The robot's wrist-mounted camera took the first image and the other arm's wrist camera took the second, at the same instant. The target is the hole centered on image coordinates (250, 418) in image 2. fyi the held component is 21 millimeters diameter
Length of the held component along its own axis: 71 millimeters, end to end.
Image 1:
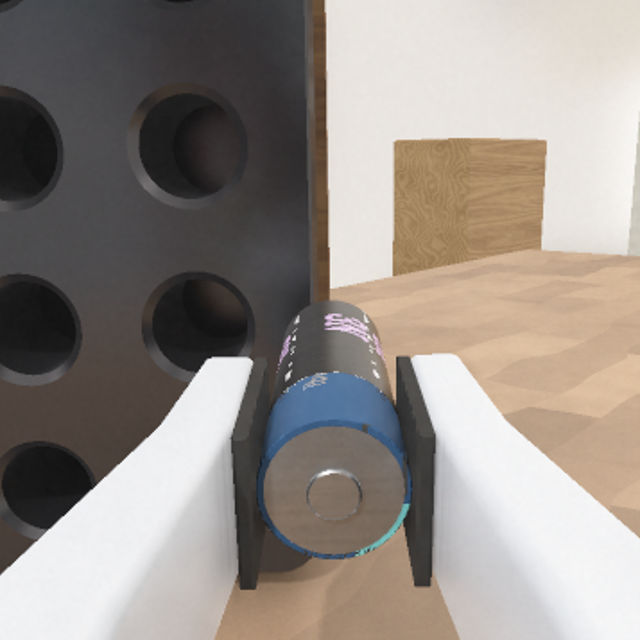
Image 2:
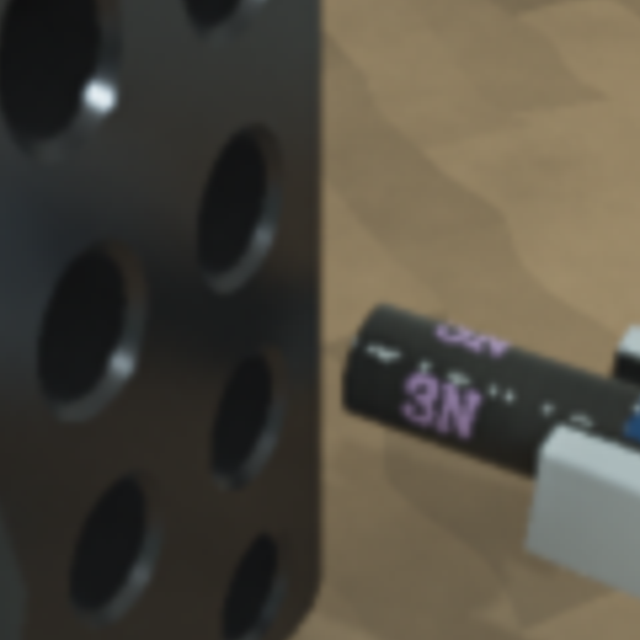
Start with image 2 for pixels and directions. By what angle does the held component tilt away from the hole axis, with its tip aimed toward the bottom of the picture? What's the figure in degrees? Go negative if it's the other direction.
-2
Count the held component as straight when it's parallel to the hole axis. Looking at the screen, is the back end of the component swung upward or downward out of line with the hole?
downward
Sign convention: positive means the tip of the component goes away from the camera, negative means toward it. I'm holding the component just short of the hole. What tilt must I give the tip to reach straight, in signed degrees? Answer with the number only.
2
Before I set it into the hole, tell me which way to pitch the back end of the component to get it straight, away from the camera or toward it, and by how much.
Toward the camera by 2°
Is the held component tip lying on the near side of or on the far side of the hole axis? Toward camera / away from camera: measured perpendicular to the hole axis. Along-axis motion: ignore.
Far side
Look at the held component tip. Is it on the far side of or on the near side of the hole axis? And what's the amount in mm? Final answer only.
Far side, 25.3 mm
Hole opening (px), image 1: (198, 328)
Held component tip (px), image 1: (331, 347)
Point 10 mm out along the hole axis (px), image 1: (190, 338)
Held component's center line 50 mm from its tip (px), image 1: (333, 435)
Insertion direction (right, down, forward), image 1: [0.00, -0.27, 0.96]
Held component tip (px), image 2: (366, 358)
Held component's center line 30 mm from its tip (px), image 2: (519, 411)
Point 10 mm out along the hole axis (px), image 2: (302, 436)
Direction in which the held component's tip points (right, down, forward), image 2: [-0.87, -0.36, 0.33]
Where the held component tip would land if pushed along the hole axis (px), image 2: (335, 349)
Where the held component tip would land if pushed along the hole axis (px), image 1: (332, 341)
